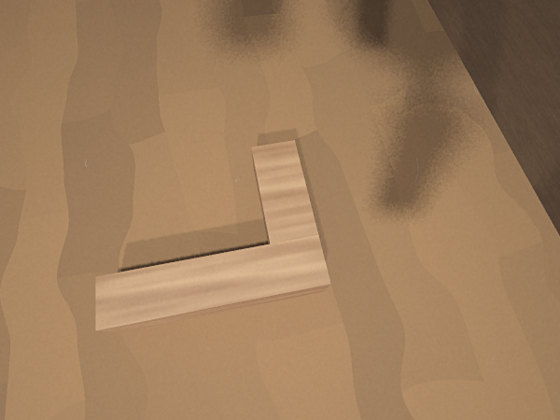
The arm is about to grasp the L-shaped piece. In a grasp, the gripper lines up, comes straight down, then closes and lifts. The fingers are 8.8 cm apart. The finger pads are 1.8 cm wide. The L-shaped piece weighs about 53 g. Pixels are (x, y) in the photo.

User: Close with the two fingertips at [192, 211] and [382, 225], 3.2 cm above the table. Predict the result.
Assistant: The fingers miss it, and close on air.
